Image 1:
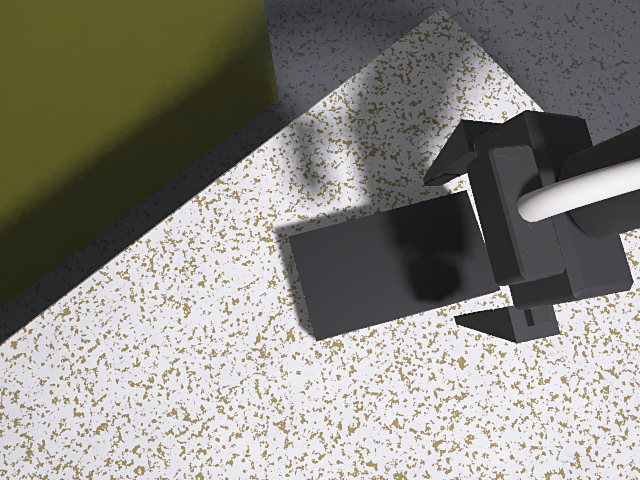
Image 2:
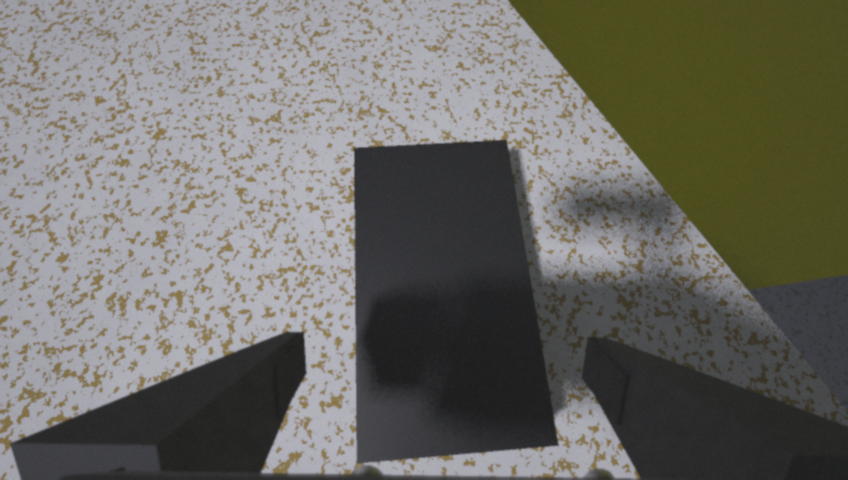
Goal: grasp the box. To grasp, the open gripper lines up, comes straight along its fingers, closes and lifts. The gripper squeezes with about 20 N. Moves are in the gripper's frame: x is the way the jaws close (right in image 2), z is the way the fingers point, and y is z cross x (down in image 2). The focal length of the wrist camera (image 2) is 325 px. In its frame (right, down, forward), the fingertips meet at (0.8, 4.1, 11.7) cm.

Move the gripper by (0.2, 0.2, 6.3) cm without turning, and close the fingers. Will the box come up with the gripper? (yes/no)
yes

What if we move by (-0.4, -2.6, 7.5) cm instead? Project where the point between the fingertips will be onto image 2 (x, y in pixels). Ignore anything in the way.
(430, 239)

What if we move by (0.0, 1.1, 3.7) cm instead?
(439, 332)

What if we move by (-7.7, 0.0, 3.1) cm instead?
(271, 312)

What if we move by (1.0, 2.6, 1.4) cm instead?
(464, 391)

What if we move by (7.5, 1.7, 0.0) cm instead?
(644, 399)

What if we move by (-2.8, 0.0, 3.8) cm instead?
(380, 308)

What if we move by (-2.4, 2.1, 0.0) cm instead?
(378, 405)
